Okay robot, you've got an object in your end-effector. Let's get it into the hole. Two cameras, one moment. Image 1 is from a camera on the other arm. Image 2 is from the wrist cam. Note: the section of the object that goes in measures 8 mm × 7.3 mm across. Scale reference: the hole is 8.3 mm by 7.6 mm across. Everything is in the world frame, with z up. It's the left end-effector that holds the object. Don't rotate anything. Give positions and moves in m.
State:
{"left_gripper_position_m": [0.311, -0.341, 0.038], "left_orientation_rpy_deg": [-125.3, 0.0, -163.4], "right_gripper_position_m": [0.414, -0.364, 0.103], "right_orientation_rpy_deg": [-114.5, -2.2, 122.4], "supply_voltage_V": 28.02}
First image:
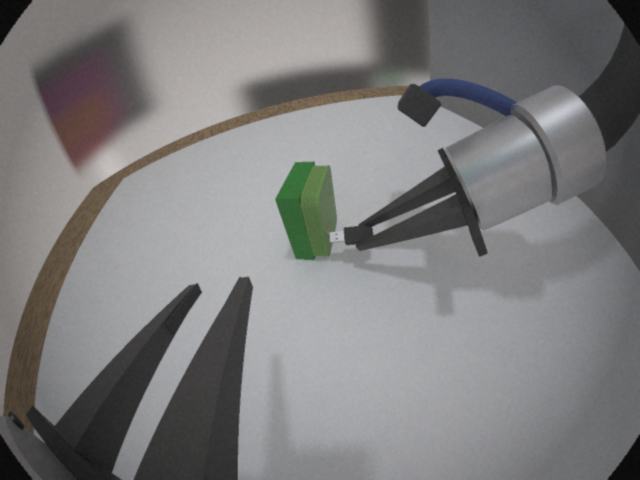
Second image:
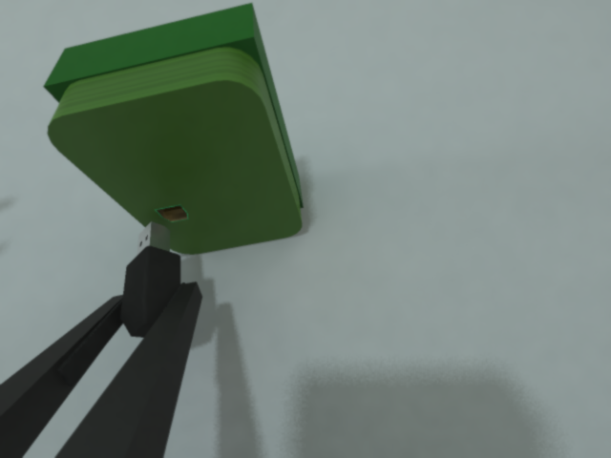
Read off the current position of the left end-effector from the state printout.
[0.311, -0.341, 0.038]
